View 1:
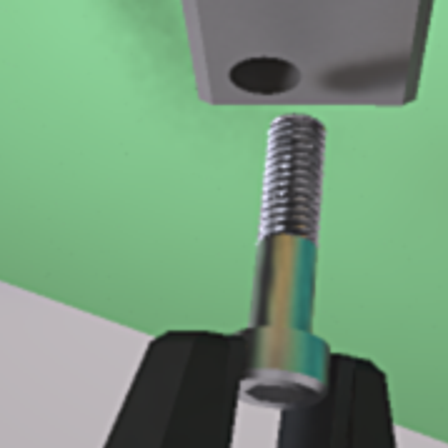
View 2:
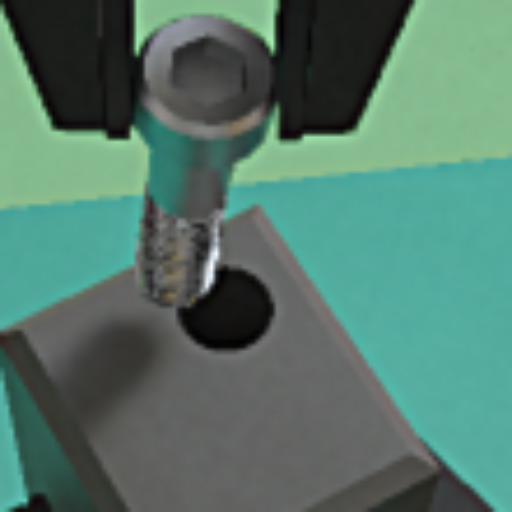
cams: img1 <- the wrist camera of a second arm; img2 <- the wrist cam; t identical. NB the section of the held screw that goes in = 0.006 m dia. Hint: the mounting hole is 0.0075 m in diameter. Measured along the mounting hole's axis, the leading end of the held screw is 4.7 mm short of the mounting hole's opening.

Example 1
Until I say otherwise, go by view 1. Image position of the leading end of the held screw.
(298, 127)
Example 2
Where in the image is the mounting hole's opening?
(265, 76)
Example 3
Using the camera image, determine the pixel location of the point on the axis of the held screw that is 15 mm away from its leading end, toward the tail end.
(285, 263)
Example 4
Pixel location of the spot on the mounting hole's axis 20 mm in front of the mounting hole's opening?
(260, 261)
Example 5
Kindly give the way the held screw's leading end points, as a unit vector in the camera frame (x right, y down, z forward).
[0.08, -0.80, 0.59]
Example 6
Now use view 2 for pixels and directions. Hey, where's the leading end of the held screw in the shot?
(172, 274)
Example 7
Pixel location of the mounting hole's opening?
(225, 308)
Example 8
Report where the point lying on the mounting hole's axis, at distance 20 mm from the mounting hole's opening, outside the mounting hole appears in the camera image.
(230, 169)
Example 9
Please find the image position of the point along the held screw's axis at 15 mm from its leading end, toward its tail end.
(190, 171)
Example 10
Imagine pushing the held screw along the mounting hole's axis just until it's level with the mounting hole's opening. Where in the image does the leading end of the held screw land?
(172, 304)
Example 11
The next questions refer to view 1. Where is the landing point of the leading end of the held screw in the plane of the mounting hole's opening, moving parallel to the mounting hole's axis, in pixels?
(298, 87)
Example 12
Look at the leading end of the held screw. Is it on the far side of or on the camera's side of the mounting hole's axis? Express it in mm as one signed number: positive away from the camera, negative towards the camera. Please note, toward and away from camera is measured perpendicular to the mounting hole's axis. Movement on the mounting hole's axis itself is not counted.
2.2
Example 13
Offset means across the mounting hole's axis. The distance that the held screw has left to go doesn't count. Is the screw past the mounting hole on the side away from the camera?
Yes
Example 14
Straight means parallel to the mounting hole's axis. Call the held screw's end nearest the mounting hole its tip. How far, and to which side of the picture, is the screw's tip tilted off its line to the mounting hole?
4° to the right
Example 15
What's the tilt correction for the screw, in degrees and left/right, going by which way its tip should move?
4° left
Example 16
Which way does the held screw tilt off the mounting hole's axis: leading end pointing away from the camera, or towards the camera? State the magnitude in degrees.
3° away
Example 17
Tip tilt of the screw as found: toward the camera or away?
As found, the tip is tilted 3° away from the camera.
